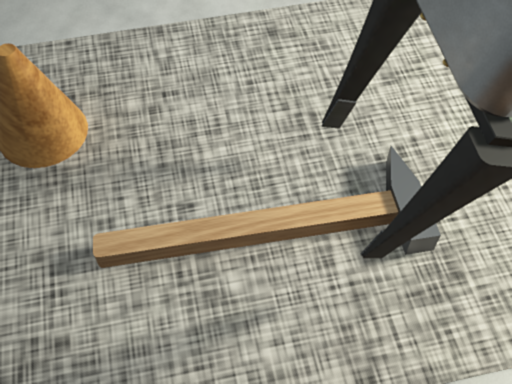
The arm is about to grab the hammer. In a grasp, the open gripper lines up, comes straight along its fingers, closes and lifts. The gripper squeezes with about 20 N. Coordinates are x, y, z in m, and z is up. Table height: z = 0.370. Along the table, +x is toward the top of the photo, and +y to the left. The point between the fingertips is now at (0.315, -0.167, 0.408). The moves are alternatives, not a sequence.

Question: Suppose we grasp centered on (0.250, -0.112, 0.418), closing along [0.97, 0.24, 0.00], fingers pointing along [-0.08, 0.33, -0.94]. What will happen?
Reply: The fingers miss it, and close on air.

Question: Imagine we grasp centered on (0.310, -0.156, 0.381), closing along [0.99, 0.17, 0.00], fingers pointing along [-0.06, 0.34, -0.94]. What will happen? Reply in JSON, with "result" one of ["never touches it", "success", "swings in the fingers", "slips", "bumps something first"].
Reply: {"result": "success"}

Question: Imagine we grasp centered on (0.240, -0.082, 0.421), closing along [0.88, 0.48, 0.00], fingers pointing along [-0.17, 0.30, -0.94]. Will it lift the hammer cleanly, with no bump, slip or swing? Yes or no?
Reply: No

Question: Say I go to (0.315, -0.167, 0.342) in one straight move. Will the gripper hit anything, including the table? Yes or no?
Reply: Yes

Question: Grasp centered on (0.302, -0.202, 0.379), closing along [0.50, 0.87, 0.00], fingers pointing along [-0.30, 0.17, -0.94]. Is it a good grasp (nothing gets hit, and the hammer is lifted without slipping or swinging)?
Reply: Yes.

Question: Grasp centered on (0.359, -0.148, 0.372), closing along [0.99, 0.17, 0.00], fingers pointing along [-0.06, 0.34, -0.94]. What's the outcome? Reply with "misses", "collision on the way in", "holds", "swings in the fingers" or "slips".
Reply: collision on the way in

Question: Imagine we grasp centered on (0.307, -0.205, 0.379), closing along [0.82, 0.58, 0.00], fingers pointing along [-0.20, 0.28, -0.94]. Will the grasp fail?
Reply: No.

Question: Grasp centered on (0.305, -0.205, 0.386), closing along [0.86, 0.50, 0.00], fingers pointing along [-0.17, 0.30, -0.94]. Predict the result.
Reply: It slips out of the fingers as they lift.

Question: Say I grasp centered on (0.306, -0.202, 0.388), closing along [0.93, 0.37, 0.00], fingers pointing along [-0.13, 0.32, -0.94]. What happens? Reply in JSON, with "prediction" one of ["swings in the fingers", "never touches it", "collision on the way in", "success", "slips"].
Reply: {"prediction": "slips"}
